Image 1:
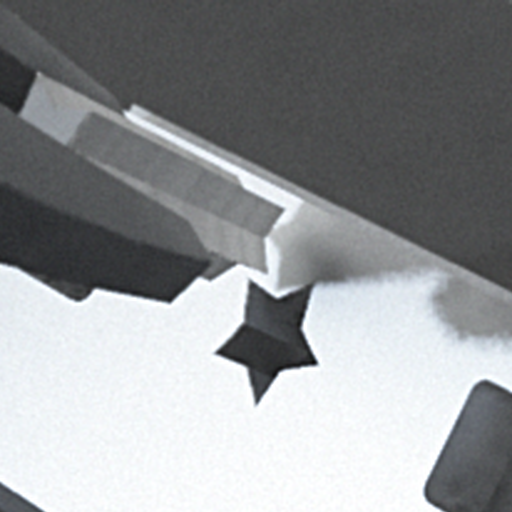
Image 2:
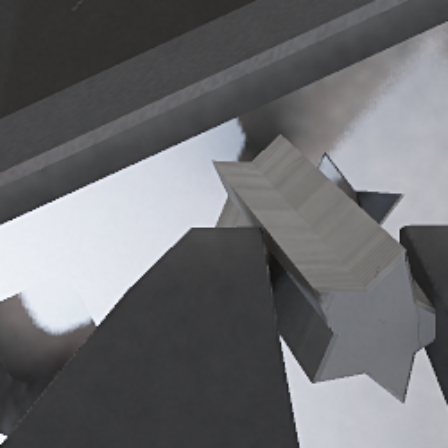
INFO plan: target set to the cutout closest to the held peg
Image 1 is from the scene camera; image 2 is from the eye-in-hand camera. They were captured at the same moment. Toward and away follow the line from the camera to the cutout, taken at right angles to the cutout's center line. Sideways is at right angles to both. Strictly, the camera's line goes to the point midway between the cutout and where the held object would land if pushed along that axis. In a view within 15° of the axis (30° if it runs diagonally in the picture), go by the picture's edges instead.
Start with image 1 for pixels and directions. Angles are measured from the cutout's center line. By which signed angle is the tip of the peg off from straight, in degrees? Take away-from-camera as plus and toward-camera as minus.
+9.7°
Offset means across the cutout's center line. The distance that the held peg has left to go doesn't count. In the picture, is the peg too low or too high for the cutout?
It's too high in the picture.
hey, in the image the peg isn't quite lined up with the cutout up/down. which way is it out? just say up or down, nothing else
up
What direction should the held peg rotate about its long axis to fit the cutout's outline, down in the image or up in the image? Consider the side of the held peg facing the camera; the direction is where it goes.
Up
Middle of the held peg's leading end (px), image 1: [240, 233]
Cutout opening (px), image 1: [269, 337]
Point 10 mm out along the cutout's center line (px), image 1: [220, 316]
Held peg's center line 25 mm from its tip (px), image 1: [130, 182]
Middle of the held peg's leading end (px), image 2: [261, 192]
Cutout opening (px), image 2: [333, 226]
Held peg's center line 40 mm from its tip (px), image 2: [369, 318]
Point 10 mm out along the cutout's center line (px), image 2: [343, 257]
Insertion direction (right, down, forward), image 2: [-0.03, -0.23, 0.97]
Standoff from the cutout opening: 7.0 mm
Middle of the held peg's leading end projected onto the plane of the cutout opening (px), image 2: [257, 173]
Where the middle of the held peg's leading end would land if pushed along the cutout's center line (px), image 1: [273, 250]
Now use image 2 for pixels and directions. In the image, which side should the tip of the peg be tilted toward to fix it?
Right
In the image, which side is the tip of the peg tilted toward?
Left
